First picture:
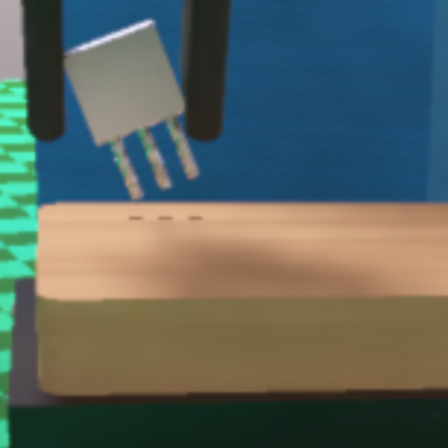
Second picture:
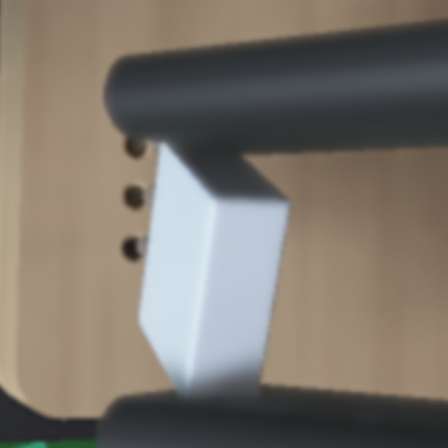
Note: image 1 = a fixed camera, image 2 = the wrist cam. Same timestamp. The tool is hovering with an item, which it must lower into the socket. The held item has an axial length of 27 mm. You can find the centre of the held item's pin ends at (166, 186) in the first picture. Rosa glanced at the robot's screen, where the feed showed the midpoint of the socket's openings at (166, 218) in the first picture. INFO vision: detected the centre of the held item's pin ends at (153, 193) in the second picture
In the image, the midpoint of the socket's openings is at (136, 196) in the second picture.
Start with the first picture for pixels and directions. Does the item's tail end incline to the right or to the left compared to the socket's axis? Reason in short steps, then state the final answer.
Tip at (166, 186)
20 mm back along its center line: (121, 75)
If it were straight, that would be at (165, 68)
The difference has a component of 43.7 px to the left
At about 6.04 px/mm, that's 43.7 / 6.04 = 7.2 mm
Its tail end leans asin(7.2 / 20) = 21° that way, so its tip points to the right
Answer: Left
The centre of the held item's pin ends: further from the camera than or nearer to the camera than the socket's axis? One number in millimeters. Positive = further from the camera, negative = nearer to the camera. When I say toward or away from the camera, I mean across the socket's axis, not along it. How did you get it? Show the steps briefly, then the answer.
The first picture: tip at (166, 186), socket at (166, 218)
The second picture: tip at (153, 193), socket at (136, 196)
Let g be the gap along the axis, d the offset away from the first picture's camera, and s the offset to the right in the first picture
s ≈ 0.0 mm
In the first picture it looks 5.3 mm out along the axis: 0.98 g + 0.22 d = 5.3
In the second picture it looks 1.7 mm out along the axis: 0.29 g - 0.93 d + 0.25 s = 1.7
Solving: g = 5.4 mm, d = -0.1 mm
Answer: -0.1
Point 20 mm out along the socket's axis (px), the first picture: (165, 101)
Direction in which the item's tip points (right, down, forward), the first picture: [0.33, 0.88, 0.35]
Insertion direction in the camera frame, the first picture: [-0.04, 0.94, 0.34]
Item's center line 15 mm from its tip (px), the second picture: (195, 249)
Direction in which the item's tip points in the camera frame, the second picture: [-0.26, -0.35, 0.90]
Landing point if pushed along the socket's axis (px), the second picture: (137, 196)
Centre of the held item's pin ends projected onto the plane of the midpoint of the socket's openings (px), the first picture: (166, 218)
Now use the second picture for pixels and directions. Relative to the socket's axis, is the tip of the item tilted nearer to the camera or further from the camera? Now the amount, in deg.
Further, 7 deg
